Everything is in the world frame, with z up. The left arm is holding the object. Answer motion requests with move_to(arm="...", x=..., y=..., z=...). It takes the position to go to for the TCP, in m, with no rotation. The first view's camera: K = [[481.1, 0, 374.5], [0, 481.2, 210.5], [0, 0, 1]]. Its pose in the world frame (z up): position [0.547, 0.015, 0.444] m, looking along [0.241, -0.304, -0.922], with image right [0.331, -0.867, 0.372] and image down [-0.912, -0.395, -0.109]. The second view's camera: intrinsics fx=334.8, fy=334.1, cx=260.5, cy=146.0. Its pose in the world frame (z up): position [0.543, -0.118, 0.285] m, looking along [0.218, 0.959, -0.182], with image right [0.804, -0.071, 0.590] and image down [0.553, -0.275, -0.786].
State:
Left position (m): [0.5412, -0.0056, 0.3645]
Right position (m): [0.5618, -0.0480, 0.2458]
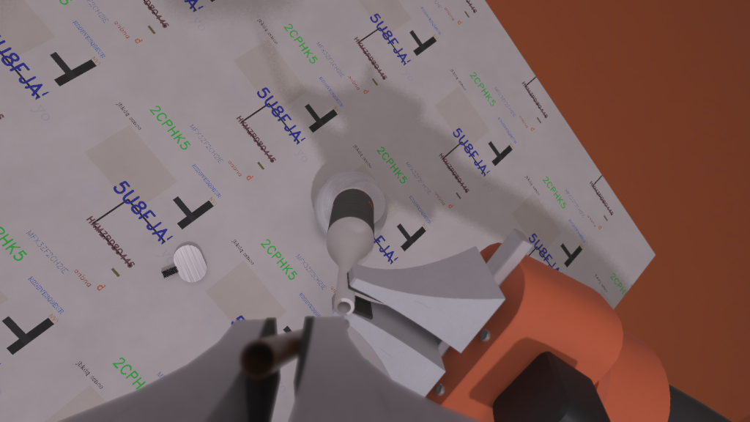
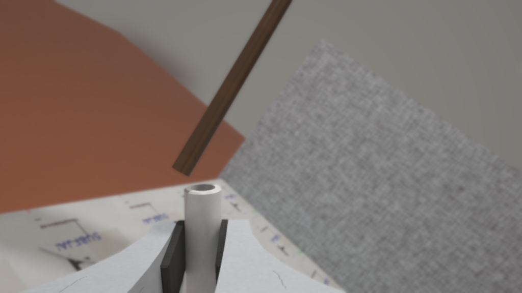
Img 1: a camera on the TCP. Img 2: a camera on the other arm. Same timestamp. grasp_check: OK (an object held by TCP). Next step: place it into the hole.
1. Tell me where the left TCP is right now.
[0.5412, -0.0056, 0.3645]
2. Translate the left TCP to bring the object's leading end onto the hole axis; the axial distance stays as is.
move_to(arm="left", x=0.5450, y=-0.0029, z=0.3667)
